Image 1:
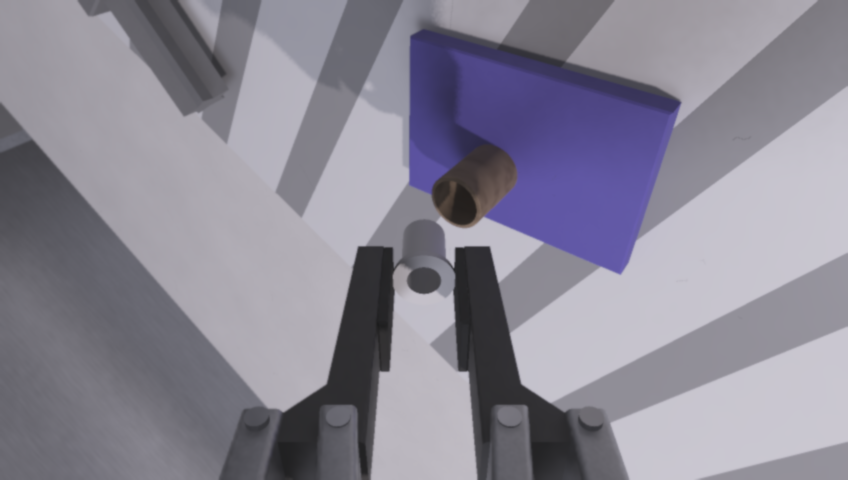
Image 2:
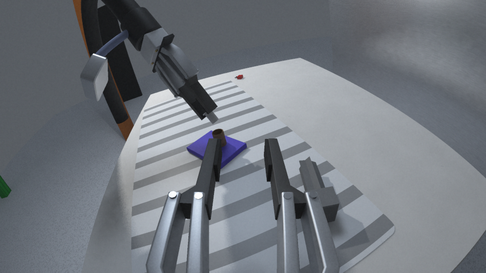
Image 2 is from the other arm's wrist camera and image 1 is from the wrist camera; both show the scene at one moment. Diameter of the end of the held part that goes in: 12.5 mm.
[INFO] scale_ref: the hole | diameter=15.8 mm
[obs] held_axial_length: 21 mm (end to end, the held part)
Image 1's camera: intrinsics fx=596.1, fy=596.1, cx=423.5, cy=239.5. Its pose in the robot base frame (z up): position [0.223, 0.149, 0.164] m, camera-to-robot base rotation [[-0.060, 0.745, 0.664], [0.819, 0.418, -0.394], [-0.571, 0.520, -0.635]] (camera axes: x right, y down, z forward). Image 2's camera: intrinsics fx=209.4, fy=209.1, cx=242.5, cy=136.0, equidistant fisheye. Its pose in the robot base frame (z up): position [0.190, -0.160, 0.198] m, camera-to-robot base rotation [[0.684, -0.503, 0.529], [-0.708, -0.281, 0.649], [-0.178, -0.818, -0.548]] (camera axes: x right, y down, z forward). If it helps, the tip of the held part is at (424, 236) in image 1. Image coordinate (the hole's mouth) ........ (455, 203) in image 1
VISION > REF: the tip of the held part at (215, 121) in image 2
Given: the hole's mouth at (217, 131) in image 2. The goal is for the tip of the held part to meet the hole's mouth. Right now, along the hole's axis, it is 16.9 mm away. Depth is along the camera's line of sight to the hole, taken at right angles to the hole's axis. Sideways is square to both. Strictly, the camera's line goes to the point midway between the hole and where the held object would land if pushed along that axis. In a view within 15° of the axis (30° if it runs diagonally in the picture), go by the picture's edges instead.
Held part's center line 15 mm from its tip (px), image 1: (424, 267)
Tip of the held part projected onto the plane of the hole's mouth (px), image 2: (218, 131)

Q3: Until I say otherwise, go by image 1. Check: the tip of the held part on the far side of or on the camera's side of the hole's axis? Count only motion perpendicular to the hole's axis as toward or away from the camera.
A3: Far side

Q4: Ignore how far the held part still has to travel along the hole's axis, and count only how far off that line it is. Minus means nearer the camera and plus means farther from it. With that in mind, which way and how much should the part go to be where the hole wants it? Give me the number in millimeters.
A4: -1.7 mm

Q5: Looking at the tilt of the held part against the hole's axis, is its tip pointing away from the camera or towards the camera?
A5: Away

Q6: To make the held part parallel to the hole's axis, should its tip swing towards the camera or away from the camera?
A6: Towards
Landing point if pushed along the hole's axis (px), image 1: (454, 209)
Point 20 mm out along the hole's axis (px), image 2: (214, 120)
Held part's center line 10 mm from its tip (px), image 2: (211, 116)
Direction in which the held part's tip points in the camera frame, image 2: [0.62, 0.77, 0.15]

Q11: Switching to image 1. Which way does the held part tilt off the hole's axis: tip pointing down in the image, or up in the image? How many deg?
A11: 25° up

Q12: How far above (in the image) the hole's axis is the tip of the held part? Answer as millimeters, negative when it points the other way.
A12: -1.2

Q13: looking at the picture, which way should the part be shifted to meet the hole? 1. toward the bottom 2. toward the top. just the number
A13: 2

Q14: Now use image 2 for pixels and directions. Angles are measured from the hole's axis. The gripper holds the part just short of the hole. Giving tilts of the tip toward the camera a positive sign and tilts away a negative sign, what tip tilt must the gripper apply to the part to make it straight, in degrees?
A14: -27°

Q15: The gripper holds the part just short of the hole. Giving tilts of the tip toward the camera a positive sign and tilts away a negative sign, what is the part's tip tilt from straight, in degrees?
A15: +27°

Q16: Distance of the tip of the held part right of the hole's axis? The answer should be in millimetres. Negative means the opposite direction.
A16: 1.7
